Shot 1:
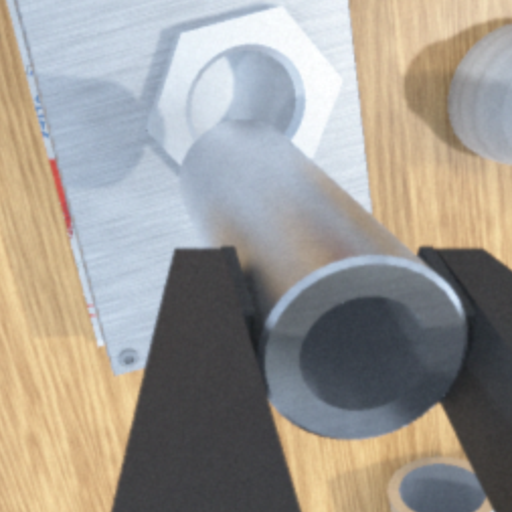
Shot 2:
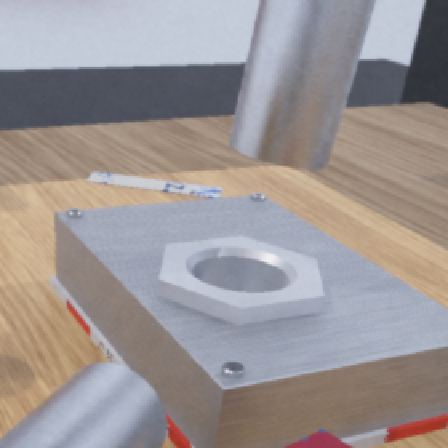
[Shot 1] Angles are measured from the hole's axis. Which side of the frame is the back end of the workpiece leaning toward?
Left

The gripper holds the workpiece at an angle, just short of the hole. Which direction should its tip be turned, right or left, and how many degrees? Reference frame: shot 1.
Left, 6 degrees

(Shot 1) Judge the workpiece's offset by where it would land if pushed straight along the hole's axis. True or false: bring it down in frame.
False

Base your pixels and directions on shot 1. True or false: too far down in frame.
True

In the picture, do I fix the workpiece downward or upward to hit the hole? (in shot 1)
Fix it upward in the picture.

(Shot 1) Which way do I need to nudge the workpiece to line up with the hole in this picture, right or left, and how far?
Right, 9.9 mm

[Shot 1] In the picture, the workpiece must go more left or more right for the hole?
More right

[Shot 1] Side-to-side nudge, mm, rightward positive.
9.9 mm
